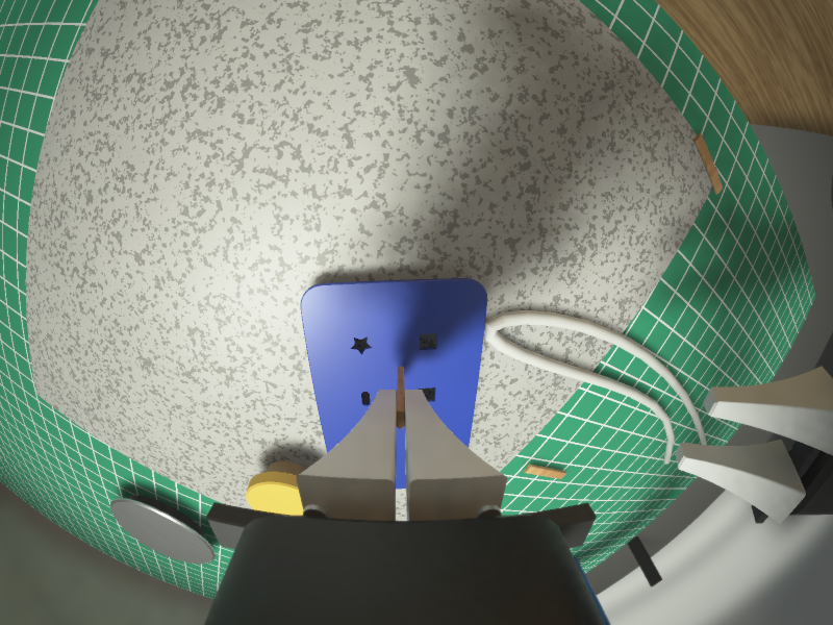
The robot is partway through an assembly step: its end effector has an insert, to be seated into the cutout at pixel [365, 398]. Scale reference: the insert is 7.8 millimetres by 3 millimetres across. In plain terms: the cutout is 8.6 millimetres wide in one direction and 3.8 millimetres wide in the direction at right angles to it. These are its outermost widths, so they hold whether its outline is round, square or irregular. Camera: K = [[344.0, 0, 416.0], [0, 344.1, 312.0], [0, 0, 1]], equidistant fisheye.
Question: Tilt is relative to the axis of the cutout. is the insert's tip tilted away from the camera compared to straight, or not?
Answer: yes
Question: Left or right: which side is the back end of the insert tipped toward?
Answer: Left
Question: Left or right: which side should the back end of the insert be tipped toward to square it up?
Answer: Right
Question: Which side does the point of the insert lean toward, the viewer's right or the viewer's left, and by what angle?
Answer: The viewer's right, 4°
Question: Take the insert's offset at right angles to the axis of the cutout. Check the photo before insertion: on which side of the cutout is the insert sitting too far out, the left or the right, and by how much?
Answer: The right, 16.4 mm
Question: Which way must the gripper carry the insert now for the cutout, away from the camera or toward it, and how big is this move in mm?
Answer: Away from the camera, 13.9 mm.
